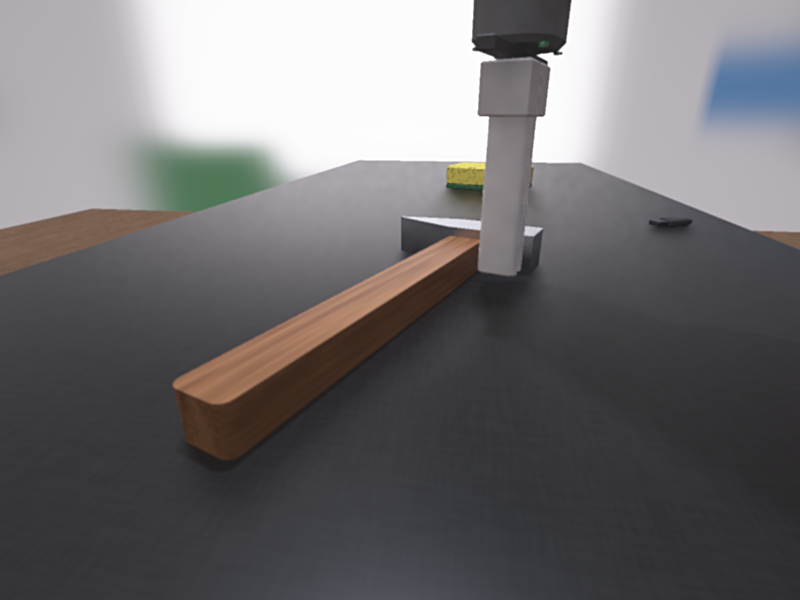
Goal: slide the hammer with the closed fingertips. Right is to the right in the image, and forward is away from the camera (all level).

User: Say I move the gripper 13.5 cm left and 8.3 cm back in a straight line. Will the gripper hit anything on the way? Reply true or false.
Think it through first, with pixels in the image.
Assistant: Path of the gripper's tip: (498, 271) to (223, 333)
Height above the table: 1.0 cm to 1.0 cm
After 2.1 cm, a finger hits the hammer at (457, 256).
Answer: true
